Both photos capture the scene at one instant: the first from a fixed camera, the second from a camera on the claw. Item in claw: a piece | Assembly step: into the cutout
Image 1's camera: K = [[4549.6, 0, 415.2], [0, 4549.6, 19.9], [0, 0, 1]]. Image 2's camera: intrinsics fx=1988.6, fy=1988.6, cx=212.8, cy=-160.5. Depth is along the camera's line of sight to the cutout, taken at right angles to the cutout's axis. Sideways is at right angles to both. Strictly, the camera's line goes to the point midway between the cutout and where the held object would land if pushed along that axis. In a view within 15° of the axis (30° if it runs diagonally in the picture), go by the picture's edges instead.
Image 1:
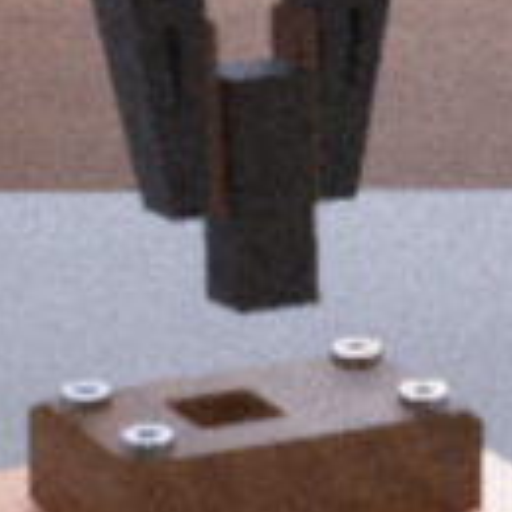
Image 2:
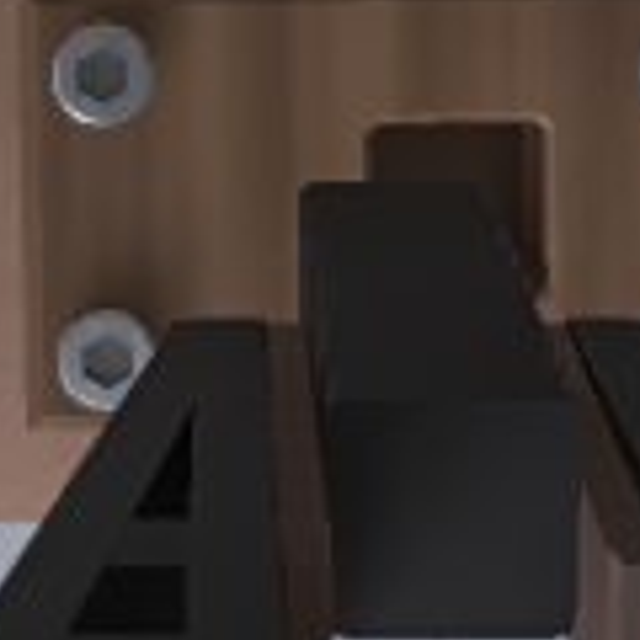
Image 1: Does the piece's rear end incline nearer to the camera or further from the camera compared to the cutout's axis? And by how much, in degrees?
5° further

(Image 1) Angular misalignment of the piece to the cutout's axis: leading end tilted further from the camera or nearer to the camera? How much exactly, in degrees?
5° nearer
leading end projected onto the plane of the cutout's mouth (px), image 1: (263, 401)
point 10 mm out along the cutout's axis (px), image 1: (224, 329)
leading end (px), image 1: (262, 301)

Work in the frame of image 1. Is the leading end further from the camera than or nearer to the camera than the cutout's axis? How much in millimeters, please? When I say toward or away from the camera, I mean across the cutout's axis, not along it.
2.7 mm further
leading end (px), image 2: (393, 274)
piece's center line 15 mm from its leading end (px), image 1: (258, 179)
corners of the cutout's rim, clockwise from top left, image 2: (369, 123), (548, 121), (549, 297), (371, 300)
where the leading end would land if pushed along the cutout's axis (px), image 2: (375, 219)

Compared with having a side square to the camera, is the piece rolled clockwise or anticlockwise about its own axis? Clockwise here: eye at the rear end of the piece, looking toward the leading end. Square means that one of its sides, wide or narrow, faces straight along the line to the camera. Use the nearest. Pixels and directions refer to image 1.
anticlockwise
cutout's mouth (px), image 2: (459, 210)
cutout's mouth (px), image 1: (224, 408)

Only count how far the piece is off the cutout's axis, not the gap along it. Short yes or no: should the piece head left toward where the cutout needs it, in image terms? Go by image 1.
Yes

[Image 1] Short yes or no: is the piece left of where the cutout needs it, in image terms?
No
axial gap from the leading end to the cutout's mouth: 12.7 mm

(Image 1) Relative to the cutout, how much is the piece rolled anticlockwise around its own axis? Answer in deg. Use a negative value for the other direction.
-1

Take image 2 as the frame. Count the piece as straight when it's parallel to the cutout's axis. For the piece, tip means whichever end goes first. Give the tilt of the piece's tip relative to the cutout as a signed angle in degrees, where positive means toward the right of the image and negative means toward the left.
+2°

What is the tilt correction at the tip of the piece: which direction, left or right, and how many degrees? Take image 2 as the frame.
Left, 2°
